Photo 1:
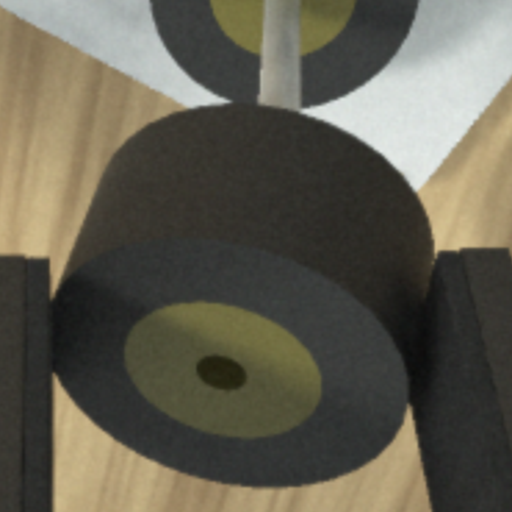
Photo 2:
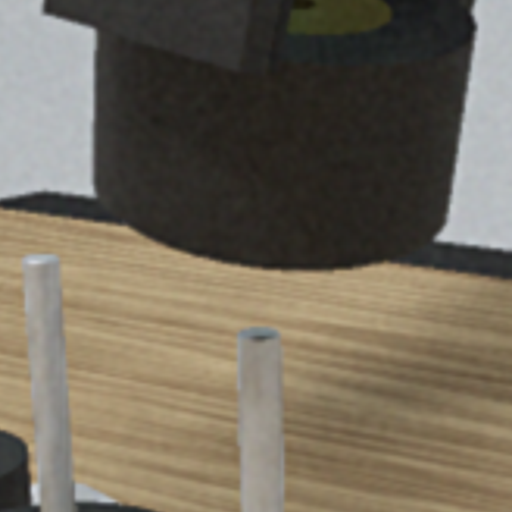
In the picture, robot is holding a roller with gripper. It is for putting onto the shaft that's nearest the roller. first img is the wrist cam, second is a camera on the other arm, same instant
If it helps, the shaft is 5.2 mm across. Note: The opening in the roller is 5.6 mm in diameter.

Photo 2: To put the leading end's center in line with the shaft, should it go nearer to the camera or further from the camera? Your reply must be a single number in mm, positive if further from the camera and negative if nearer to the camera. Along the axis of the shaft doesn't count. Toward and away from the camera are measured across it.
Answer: 3
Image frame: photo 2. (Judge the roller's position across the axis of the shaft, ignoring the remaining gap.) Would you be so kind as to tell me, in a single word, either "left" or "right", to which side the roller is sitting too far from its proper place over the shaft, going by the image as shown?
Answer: right
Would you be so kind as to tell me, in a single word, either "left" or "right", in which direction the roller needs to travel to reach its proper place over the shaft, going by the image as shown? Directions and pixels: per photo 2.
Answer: left
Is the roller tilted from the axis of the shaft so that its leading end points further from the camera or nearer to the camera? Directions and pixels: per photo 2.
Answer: further
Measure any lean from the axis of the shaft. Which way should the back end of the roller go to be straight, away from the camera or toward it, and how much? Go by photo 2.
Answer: Away from the camera, 13.3 degrees.
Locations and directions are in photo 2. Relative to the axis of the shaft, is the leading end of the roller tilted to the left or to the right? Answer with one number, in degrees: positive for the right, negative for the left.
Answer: -5.6
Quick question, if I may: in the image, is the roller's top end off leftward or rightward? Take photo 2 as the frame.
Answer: It is off 5.6° rightward.
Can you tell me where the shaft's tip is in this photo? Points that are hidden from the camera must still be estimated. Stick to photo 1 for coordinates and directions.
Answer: (278, 143)
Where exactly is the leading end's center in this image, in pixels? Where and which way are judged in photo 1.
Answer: (261, 233)
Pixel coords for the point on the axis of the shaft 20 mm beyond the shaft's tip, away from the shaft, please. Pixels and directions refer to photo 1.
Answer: (275, 233)
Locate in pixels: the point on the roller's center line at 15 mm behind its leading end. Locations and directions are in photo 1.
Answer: (234, 328)
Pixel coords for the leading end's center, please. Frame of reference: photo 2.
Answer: (272, 196)
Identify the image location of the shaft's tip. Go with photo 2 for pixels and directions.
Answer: (259, 331)
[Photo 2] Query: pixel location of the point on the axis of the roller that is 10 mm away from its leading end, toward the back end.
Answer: (280, 109)
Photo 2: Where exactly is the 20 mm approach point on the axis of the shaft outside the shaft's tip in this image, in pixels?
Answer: (255, 155)
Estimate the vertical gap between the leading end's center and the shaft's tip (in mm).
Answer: 16 mm
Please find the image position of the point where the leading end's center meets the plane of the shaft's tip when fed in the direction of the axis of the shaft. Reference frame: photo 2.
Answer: (275, 336)
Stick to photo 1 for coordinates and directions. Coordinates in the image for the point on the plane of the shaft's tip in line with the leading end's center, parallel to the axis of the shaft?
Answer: (264, 162)
